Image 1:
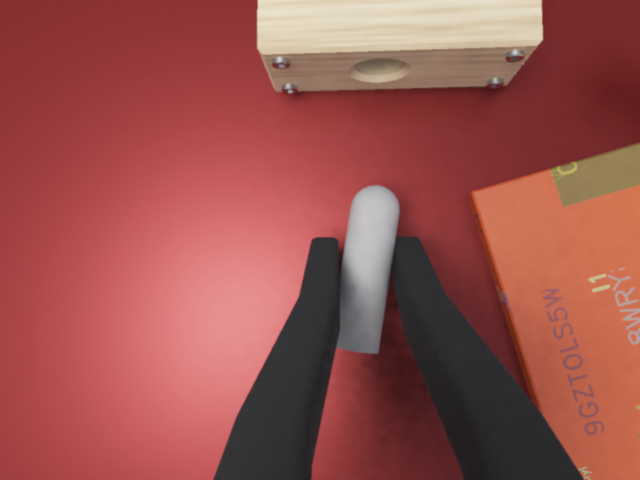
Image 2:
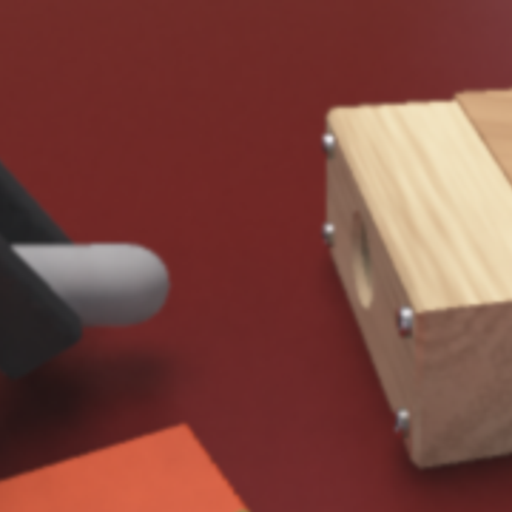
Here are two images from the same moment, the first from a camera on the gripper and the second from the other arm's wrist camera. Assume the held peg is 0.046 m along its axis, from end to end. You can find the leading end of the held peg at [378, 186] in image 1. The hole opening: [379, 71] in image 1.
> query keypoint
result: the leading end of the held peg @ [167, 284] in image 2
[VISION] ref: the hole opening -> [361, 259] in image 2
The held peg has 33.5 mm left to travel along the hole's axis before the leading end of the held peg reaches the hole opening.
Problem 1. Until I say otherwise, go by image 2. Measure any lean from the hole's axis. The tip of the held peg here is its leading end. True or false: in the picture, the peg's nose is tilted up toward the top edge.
False

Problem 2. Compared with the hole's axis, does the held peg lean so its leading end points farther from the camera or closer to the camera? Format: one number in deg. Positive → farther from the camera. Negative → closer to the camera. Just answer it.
-8

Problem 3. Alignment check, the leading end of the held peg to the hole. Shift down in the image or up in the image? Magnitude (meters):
up, 0.001 m

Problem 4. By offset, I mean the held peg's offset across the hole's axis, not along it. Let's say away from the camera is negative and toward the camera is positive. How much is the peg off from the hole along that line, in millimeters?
-1 mm

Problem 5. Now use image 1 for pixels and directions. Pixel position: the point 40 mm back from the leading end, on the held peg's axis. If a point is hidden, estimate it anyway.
[357, 325]

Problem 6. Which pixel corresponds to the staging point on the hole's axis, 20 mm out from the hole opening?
[380, 139]

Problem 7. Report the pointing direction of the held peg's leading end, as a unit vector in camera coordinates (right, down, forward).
[0.16, -0.98, 0.07]

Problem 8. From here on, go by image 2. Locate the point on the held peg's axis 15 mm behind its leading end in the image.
[75, 286]

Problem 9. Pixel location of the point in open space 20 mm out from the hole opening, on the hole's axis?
[248, 271]

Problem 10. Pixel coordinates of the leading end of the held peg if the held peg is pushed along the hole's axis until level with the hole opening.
[360, 263]

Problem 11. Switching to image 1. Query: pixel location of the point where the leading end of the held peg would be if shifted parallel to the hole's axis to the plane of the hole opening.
[377, 72]
